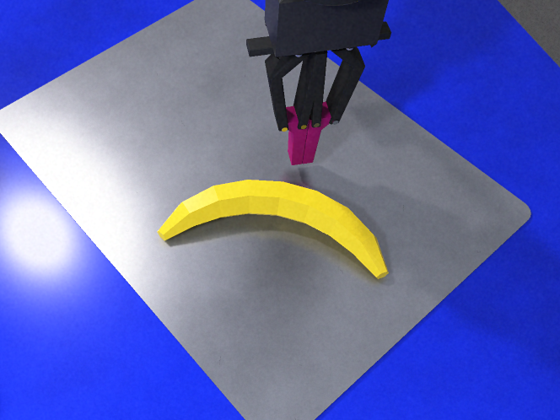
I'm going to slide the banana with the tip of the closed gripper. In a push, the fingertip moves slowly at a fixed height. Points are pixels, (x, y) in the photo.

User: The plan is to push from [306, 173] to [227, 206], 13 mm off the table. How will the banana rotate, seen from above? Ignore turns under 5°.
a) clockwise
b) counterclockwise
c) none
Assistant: b
